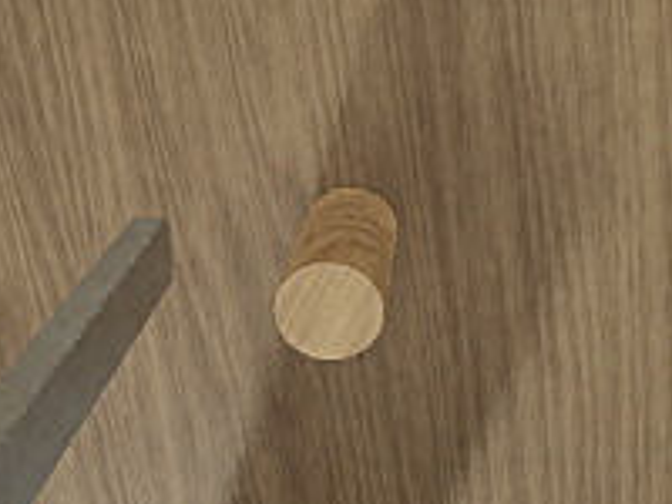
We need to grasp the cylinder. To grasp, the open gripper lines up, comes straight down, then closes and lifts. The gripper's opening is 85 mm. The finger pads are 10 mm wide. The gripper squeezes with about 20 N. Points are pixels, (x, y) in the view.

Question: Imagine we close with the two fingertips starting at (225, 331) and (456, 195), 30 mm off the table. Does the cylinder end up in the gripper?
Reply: Yes
